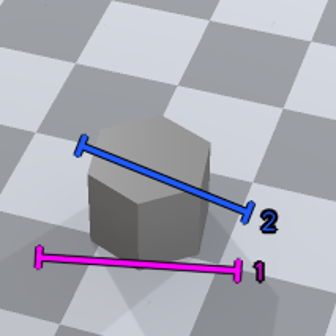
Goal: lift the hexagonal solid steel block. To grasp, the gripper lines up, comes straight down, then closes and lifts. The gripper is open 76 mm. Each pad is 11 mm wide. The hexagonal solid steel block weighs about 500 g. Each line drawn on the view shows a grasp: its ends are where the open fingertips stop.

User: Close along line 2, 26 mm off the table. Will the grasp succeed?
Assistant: Yes
